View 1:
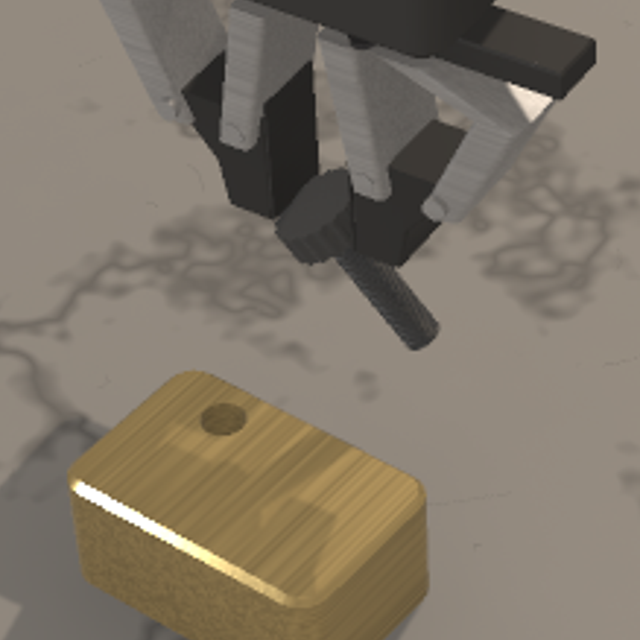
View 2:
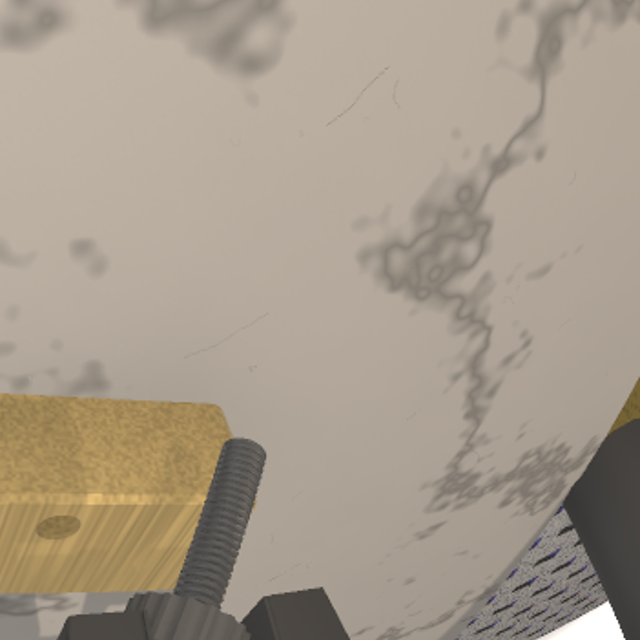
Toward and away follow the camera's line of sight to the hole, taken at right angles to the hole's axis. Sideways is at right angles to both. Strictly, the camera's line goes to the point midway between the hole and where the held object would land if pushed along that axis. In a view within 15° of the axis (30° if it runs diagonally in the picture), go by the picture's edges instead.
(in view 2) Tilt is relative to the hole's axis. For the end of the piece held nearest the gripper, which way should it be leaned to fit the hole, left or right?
right
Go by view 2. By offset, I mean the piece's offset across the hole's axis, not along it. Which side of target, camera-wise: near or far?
Near.
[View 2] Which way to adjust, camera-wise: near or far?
Far.
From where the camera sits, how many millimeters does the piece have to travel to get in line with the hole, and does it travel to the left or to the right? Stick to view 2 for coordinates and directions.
36 mm, to the left
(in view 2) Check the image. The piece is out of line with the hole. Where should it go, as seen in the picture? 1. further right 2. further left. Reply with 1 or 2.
2
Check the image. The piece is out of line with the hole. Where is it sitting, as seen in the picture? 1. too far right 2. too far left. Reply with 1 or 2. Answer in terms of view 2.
1
